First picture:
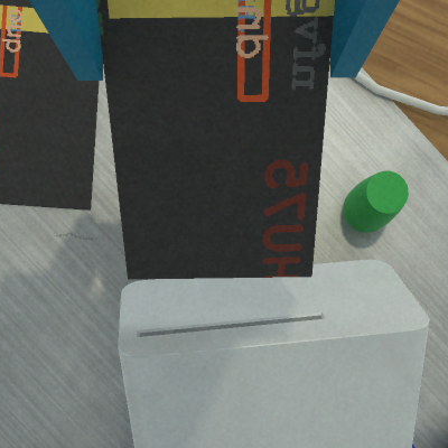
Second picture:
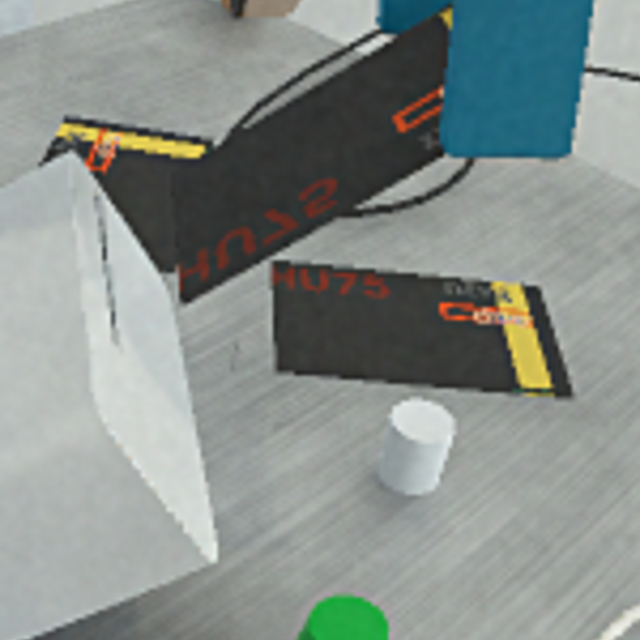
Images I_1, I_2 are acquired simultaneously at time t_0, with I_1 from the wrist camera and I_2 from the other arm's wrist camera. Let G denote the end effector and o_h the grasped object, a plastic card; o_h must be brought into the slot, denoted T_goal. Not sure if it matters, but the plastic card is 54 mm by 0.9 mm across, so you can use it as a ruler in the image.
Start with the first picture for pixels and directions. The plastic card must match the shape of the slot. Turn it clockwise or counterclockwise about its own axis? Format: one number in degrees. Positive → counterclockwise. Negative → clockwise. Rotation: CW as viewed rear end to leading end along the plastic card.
+6
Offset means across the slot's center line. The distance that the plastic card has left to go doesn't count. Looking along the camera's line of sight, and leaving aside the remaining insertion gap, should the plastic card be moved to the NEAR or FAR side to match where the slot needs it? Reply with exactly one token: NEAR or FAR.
NEAR
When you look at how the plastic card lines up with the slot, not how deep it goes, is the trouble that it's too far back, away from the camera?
Yes
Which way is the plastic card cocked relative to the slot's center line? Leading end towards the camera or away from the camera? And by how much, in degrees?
away, 4°
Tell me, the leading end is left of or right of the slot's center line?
left
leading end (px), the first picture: (220, 277)
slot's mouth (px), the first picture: (231, 324)
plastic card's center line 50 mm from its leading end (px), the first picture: (217, 105)
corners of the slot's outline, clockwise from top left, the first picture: (138, 331), (320, 313), (322, 317), (138, 336)
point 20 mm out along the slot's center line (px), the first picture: (228, 264)
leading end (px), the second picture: (175, 234)
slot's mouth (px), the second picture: (108, 264)
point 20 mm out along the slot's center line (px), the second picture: (193, 220)
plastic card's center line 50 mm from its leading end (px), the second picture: (385, 110)
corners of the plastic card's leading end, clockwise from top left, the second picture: (169, 176), (171, 179), (182, 303), (179, 299)
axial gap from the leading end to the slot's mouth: 14.8 mm
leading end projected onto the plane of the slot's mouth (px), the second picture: (113, 266)
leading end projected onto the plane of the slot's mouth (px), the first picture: (222, 321)
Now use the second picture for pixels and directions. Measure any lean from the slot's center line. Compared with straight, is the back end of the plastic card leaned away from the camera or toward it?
Toward the camera
